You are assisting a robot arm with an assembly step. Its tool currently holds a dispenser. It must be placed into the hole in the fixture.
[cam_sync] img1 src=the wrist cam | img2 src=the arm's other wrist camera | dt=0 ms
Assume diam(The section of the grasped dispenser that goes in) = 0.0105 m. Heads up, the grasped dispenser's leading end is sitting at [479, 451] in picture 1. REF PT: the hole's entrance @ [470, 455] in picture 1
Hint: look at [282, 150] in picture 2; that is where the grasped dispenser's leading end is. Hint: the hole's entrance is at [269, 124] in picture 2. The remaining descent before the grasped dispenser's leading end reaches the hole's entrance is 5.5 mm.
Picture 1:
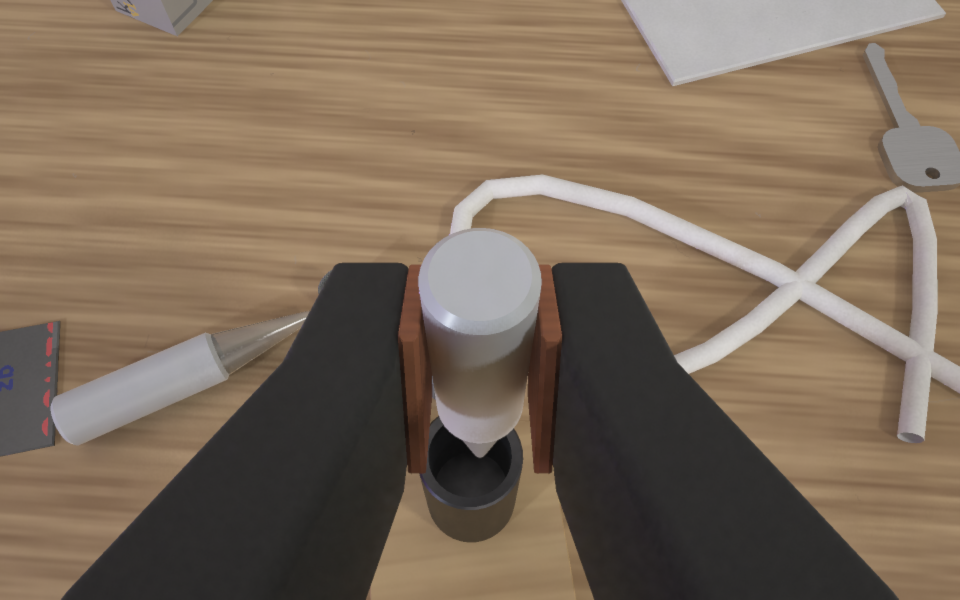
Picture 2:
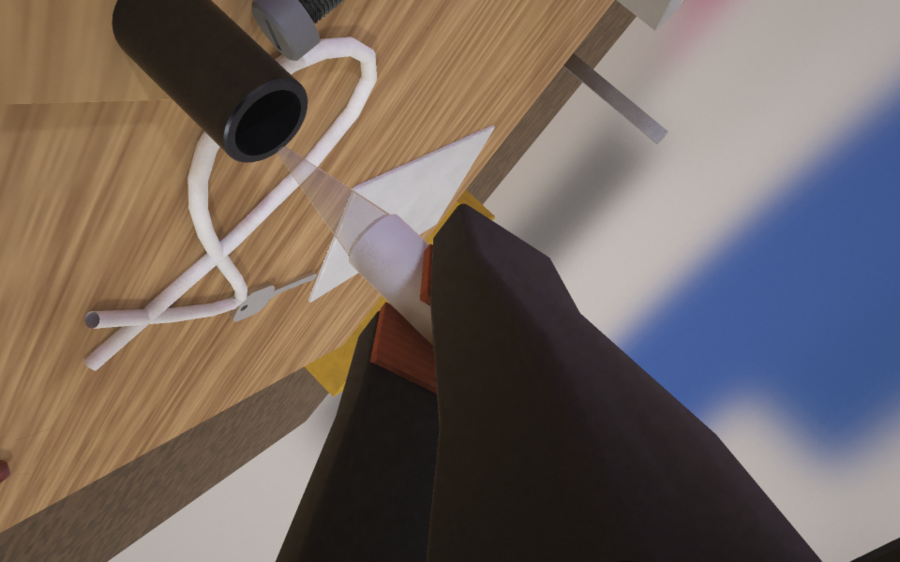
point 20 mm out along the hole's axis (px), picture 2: [343, 195]
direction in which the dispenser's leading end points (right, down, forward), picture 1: [0.00, 0.47, 0.88]
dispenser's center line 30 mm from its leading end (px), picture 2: [396, 261]
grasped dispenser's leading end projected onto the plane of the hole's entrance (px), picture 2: [262, 131]
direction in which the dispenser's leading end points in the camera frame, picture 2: [-0.72, -0.68, 0.15]
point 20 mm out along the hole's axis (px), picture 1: [468, 418]
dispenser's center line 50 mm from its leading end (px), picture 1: [479, 320]
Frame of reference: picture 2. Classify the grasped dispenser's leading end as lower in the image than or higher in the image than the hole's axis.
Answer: lower
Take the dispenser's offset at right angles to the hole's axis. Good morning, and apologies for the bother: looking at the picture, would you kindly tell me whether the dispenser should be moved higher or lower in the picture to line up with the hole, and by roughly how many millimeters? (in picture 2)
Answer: Higher, by 1.9 mm
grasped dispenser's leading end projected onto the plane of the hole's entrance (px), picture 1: [479, 460]
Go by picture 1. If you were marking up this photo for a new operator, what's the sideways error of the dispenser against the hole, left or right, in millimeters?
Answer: Right, 1.7 mm
